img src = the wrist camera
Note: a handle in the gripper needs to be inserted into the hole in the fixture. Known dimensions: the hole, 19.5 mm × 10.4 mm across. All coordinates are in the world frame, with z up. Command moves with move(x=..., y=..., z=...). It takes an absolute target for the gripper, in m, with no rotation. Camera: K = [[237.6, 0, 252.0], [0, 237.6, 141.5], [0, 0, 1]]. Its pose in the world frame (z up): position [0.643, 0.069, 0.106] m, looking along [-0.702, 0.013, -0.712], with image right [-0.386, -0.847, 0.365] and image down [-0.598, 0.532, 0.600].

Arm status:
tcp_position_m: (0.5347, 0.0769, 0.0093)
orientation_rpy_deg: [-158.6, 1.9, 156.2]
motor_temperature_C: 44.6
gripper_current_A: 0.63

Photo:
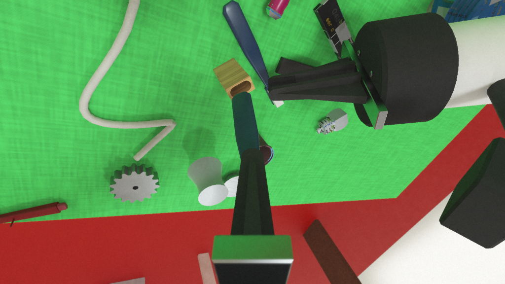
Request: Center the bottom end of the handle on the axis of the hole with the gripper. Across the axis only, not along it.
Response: move(x=0.5290, y=0.0734, z=0.0093)
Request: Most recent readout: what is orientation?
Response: [-158.6, 1.9, 156.2]
